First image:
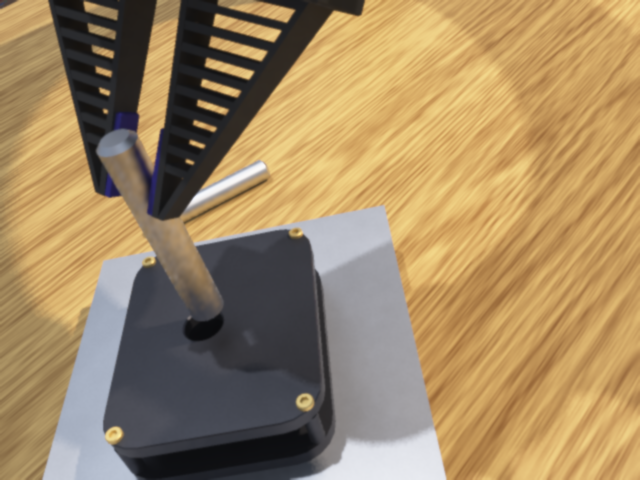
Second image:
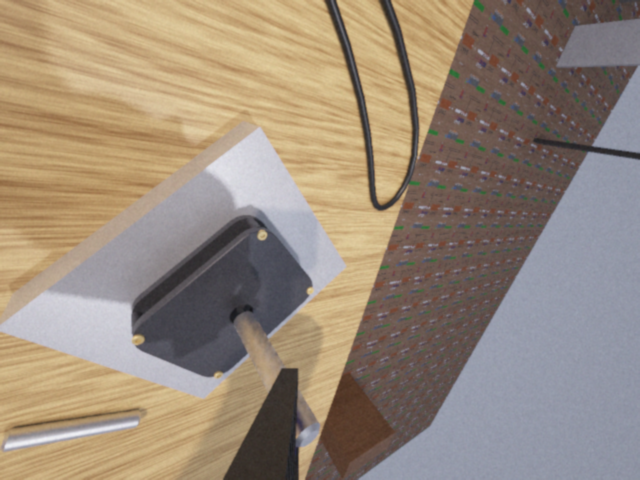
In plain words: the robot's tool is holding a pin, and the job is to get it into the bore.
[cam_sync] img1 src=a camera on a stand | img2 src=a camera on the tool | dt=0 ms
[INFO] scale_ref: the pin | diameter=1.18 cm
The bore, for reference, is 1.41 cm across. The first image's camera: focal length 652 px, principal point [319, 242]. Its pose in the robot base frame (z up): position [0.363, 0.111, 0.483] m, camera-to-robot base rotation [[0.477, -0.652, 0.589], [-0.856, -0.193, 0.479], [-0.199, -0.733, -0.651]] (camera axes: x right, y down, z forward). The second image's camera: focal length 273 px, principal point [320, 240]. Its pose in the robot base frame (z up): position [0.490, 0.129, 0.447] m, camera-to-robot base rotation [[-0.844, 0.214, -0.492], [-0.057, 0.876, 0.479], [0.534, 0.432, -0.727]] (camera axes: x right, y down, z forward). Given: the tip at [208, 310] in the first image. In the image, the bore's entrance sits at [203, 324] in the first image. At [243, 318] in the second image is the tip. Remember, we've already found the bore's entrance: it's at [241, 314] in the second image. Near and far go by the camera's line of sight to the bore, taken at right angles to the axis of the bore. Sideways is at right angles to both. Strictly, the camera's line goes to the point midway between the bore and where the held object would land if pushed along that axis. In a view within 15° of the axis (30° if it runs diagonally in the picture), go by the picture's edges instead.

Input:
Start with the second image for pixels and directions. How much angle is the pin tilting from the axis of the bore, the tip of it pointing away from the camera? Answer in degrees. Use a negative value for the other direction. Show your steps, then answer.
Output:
Tip at [243, 318]
50 mm back along its center line: [284, 392]
If it were straight, that would be at [281, 392]
The difference has a component of 2.5 px further from the camera
At about 1.2 px/mm, that's 2.5 / 1.2 = 2.1 mm
Its rear end leans asin(2.1 / 50) = 2° that way, so its tip points nearer to the camera
Answer: -2

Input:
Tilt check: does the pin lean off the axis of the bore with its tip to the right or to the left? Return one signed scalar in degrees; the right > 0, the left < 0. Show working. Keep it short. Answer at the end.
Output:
Tip at [243, 318]
50 mm back along its center line: [284, 392]
If it were straight, that would be at [281, 392]
The difference has a component of 2.8 px to the right
At about 2.48 px/mm, that's 2.8 / 2.48 = 1.1 mm
Its rear end leans asin(1.1 / 50) = 1° that way, so its tip points to the left
Answer: -1

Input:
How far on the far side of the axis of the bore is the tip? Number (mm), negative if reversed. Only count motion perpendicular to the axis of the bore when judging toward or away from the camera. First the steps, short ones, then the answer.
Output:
The second image: tip at [243, 318], bore at [241, 314]
The first image: tip at [208, 310], bore at [203, 324]
Let g be the gap along the axis, d the offset away from the second image's camera, and s the offset to the right in the second image
s ≈ -0.2 mm
In the second image it looks 1.9 mm out along the axis: 0.71 g + 0.71 d = 1.9
In the first image it looks 3.6 mm across the axis (right is positive): -0.76 d - 0.65 s = 3.6
Solving: g = 7.2 mm, d = -4.6 mm
Answer: -4.6
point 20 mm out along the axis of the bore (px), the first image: [184, 284]
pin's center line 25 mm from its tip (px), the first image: [180, 258]
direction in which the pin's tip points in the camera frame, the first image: [0.24, 0.72, 0.65]
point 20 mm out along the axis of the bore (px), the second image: [253, 338]
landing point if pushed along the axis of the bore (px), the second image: [239, 310]
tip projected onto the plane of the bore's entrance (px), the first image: [215, 324]
